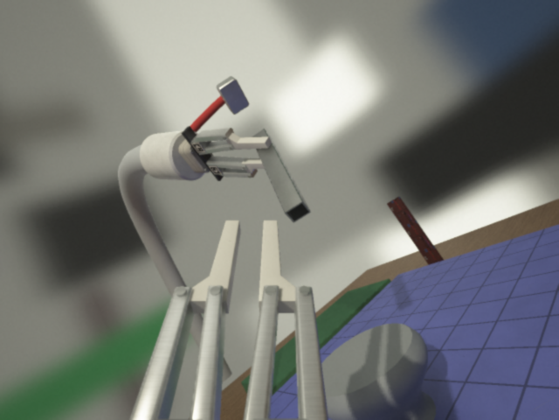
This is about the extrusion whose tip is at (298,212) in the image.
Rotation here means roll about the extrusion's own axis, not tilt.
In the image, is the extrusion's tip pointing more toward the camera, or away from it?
toward
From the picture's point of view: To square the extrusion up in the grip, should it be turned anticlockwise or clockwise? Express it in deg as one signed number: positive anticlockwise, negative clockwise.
-7
